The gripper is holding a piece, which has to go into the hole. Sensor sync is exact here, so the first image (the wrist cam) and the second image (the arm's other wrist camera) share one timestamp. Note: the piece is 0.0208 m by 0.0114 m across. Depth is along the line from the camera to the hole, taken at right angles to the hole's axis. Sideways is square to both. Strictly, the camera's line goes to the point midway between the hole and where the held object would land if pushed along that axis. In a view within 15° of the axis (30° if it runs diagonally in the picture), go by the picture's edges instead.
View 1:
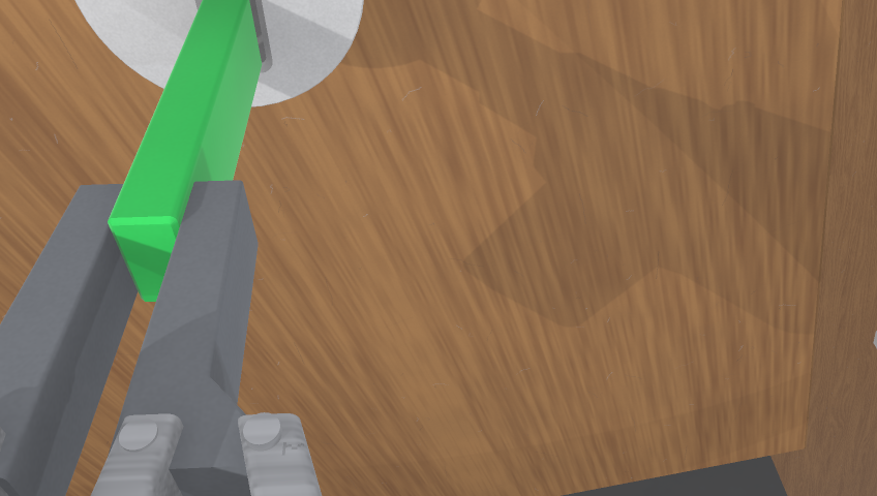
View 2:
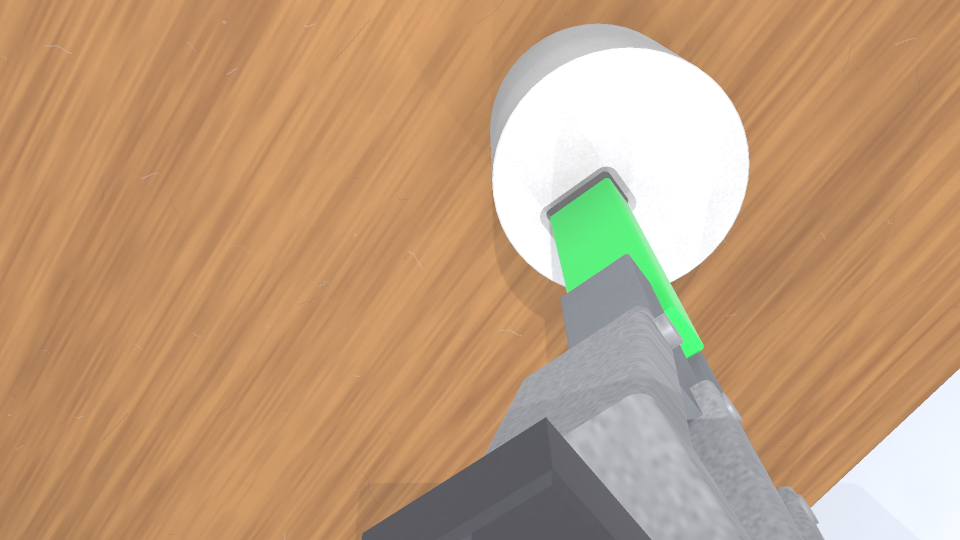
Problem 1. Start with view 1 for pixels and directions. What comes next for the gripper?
It's lined up and straight, so guide it straight in.
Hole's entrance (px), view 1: (234, 29)
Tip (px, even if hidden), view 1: (234, 31)
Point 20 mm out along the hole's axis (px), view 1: (221, 67)
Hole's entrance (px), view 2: (587, 210)
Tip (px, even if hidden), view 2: (588, 211)
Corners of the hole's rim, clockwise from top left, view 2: (544, 215), (607, 170), (631, 204), (569, 247)
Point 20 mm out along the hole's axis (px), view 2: (597, 233)
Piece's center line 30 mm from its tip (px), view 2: (603, 249)
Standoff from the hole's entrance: 1 mm
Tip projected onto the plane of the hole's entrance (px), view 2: (588, 210)
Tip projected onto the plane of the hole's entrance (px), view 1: (234, 29)

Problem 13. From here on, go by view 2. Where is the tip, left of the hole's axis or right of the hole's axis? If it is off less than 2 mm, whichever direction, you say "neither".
neither
